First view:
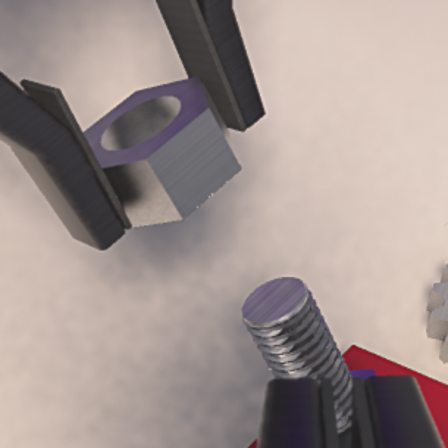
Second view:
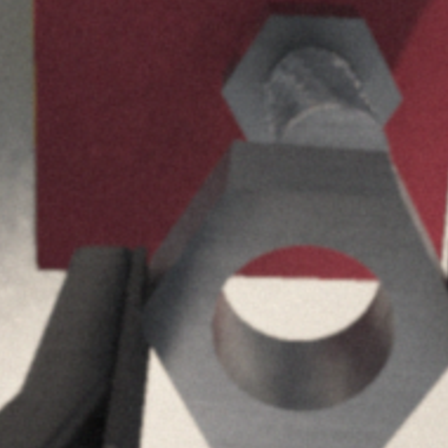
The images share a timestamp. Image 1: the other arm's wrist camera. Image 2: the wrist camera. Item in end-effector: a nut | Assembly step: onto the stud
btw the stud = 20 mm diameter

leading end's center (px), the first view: (175, 181)
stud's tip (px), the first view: (273, 299)
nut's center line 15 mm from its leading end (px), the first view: (144, 130)
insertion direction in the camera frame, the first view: [0.36, 0.74, 0.56]
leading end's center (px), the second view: (299, 267)
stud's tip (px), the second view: (332, 160)
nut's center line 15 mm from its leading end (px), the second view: (302, 322)
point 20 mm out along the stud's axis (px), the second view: (345, 202)
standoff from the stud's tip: 45 mm
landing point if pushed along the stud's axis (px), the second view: (282, 158)
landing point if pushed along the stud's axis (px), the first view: (251, 319)
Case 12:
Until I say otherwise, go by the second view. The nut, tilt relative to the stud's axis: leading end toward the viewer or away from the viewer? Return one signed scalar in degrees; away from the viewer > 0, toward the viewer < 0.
0
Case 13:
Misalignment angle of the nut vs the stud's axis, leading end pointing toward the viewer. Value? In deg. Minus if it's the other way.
0
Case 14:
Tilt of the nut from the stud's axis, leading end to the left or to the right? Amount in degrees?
right, 2 degrees
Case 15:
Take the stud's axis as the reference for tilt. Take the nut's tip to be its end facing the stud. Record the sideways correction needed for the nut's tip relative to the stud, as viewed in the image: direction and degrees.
Left, 2°
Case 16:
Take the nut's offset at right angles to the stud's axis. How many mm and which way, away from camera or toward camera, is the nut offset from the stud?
2 mm toward the camera.
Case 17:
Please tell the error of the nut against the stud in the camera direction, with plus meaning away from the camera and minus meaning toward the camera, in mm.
-2 mm
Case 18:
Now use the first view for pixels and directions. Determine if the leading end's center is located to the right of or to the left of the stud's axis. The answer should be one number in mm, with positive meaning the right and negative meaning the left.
-8
